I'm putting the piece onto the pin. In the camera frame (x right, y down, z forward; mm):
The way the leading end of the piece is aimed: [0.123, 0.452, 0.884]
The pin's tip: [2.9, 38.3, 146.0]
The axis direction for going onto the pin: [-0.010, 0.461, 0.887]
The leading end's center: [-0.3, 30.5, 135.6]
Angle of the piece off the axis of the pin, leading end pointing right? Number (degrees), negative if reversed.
8
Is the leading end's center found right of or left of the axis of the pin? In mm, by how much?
3.3 mm left
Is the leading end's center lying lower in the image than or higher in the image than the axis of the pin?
Higher
